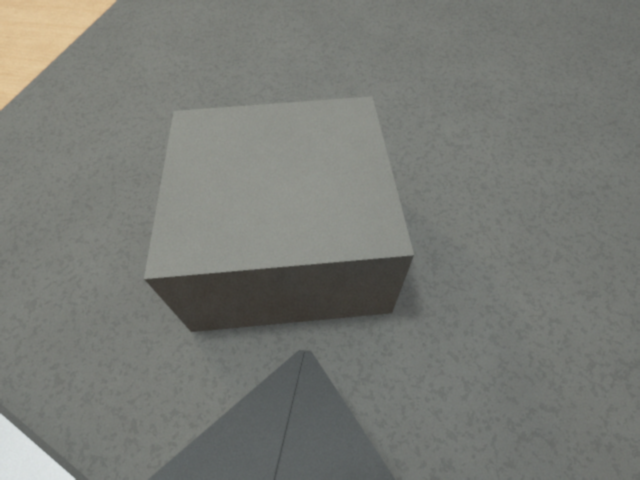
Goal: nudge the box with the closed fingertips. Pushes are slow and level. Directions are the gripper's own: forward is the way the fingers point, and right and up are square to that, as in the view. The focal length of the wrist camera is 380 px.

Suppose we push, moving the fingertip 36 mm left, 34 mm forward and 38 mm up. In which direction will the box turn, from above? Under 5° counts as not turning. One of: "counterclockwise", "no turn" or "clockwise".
clockwise
